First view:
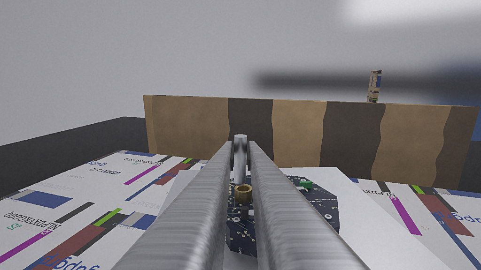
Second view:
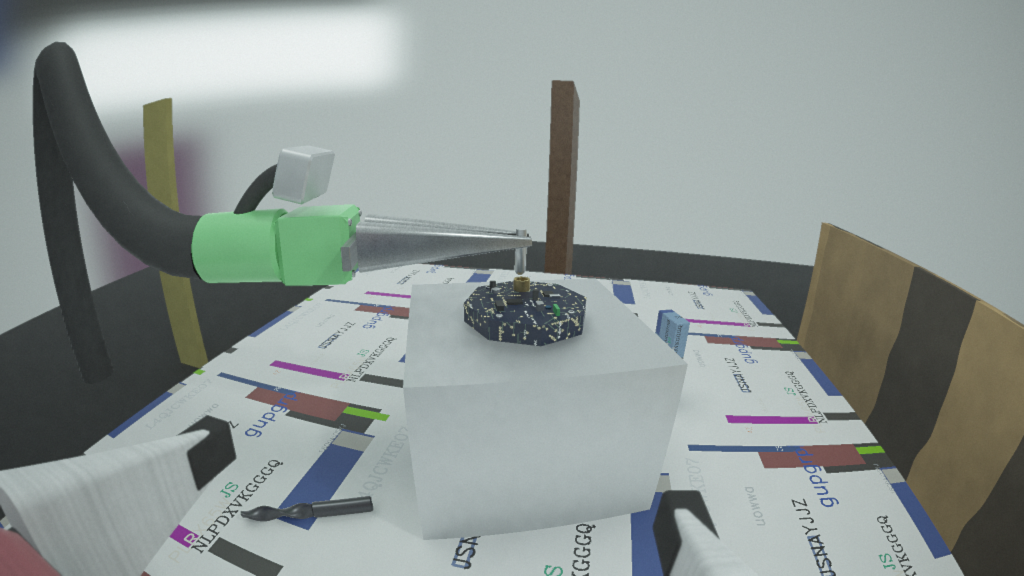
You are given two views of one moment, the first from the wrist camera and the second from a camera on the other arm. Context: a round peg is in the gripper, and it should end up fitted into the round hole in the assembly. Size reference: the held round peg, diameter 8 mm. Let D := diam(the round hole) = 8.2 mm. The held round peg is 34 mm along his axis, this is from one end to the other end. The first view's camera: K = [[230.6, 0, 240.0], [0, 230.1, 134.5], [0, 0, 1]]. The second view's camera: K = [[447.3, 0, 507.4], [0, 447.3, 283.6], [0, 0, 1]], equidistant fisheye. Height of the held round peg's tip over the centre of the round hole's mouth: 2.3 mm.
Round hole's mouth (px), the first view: x=243, y=188
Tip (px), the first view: x=239, y=185
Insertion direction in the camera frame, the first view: [0.00, 0.96, 0.27]
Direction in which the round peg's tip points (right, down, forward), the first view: [-0.02, 0.96, 0.26]
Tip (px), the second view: x=519, y=274
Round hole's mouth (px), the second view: x=521, y=278
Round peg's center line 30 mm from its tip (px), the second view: x=521, y=234
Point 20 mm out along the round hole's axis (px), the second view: x=522, y=252
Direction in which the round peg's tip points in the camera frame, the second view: [-0.03, 0.94, 0.34]
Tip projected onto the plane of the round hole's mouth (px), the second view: x=519, y=277
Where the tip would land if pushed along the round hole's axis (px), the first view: x=239, y=188
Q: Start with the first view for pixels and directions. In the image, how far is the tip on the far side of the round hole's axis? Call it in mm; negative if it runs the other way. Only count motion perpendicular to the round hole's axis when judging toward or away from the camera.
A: -1
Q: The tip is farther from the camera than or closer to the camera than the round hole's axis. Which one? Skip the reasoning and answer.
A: Closer
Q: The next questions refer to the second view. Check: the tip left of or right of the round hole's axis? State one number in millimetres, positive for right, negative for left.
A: -2
